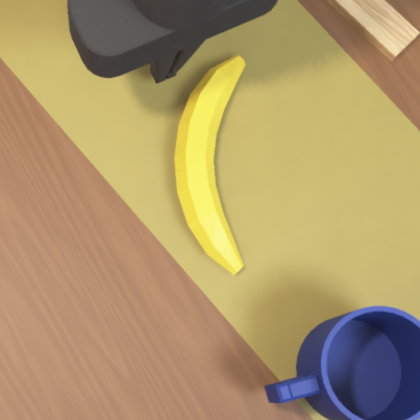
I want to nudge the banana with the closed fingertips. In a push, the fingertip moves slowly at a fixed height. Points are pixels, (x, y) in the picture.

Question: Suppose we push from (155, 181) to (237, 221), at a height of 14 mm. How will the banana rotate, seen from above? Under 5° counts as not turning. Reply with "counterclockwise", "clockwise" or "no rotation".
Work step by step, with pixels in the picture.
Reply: In the picture, it goes mostly right.
The center of mass is at (205, 159).
The push's line passes below the center of mass.
Pushing right, below the center of mass, turns it counterclockwise.
Answer: counterclockwise
